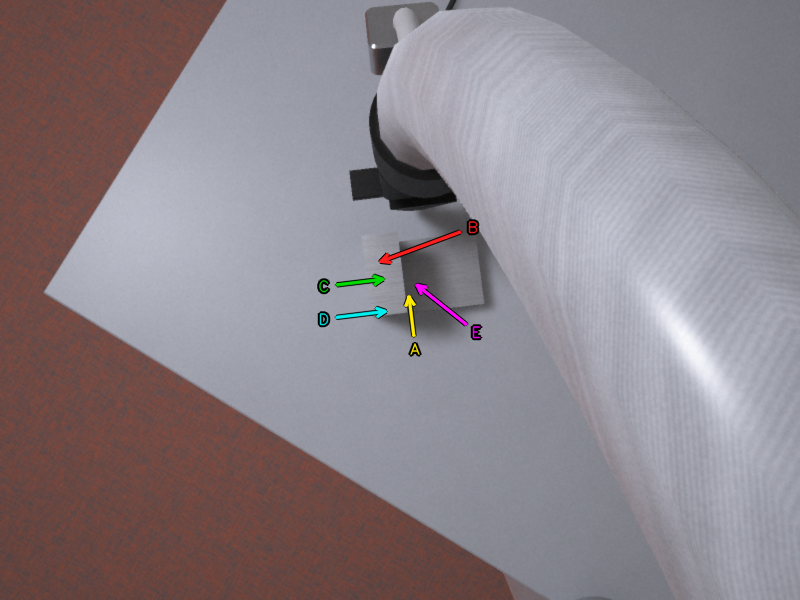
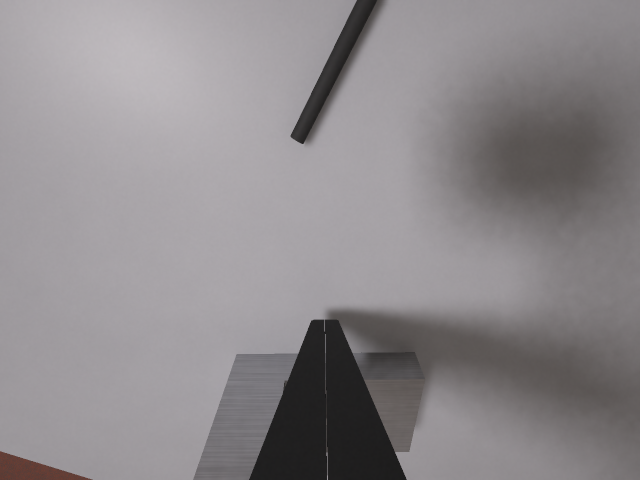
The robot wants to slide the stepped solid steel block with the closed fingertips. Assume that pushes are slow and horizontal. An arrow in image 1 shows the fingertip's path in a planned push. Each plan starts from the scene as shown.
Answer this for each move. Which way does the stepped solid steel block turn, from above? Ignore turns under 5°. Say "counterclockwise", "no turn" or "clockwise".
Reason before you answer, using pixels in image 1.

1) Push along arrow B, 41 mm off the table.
Center of mass: [405, 276]
Path: [459, 232] to [381, 261]
Looking along the push, its line passes 16 mm right of the center of mass.
Pushing on the right turns it counterclockwise.
Answer: counterclockwise

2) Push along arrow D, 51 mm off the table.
Center of mass: [405, 276]
Path: [337, 317] to [385, 311]
Looking along the push, its line passes 27 mm right of the center of mass.
Pushing on the right turns it counterclockwise.
Answer: counterclockwise
